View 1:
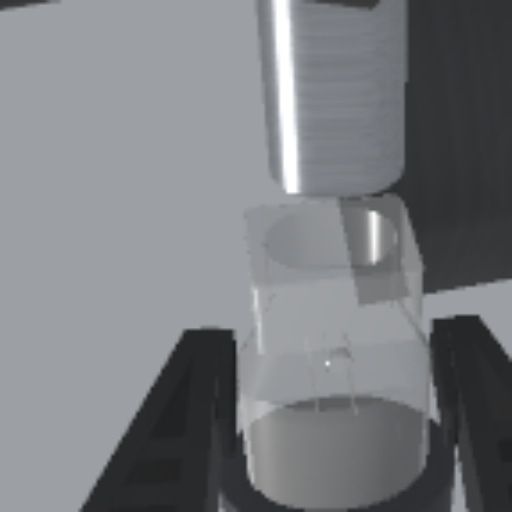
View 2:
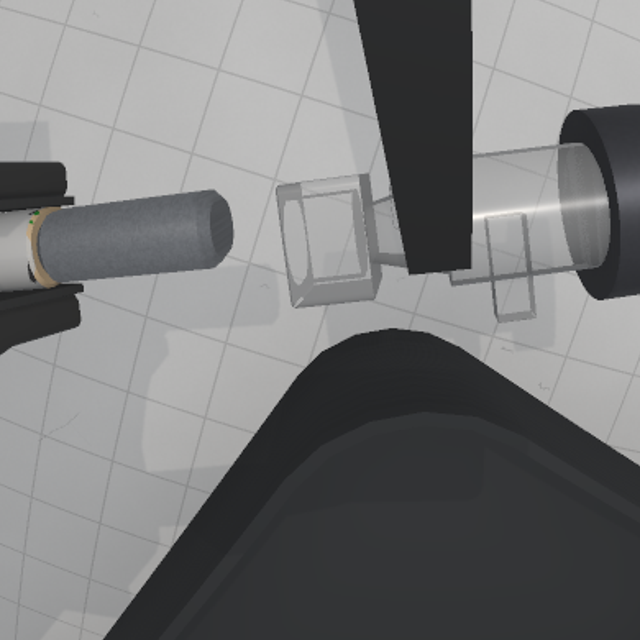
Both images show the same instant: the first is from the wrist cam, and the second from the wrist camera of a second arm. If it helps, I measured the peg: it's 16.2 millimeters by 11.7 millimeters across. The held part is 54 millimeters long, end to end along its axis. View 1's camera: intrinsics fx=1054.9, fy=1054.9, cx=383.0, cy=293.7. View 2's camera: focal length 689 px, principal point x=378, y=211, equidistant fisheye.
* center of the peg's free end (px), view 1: x=337, y=177
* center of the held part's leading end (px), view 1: x=330, y=237
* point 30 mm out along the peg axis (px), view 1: x=342, y=355
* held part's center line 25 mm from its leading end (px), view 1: x=335, y=374
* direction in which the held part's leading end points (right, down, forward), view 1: [0.01, -0.76, -0.65]
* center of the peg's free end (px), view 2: x=222, y=227
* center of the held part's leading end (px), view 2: x=296, y=240
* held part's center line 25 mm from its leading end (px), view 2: x=460, y=220
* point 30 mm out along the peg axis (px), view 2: x=414, y=205
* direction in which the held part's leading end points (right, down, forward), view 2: [-0.99, 0.12, 0.06]
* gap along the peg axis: 12 mm
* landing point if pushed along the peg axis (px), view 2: x=223, y=247
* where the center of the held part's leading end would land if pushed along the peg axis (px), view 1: x=328, y=163
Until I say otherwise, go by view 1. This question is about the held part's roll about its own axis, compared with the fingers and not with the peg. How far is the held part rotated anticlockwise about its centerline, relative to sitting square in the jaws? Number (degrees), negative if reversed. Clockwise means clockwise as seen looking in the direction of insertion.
-5
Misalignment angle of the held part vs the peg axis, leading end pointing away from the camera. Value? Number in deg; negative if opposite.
+1
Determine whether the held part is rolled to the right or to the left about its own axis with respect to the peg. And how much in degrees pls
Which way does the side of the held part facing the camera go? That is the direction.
5° right
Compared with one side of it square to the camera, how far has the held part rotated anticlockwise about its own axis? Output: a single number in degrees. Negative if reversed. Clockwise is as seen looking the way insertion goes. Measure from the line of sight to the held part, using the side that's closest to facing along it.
-6
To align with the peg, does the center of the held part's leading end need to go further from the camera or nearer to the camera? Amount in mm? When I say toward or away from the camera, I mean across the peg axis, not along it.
3 mm nearer
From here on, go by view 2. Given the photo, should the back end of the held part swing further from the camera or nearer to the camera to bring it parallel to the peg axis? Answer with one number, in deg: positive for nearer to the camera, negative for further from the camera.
0
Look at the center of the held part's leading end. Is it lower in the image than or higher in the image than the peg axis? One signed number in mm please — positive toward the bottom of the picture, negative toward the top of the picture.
+3
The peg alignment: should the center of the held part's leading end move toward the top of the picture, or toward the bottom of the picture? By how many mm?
3 mm up
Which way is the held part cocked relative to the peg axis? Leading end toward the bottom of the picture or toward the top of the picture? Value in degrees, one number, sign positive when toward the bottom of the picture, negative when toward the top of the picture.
+1
